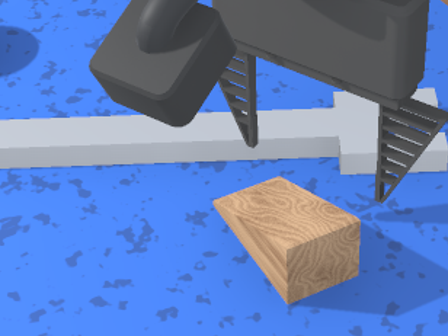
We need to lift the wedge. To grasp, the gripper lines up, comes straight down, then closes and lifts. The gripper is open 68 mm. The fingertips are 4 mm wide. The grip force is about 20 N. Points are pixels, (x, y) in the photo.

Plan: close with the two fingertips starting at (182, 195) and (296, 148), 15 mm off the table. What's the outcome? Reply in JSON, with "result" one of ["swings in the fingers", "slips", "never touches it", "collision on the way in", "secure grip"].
{"result": "never touches it"}
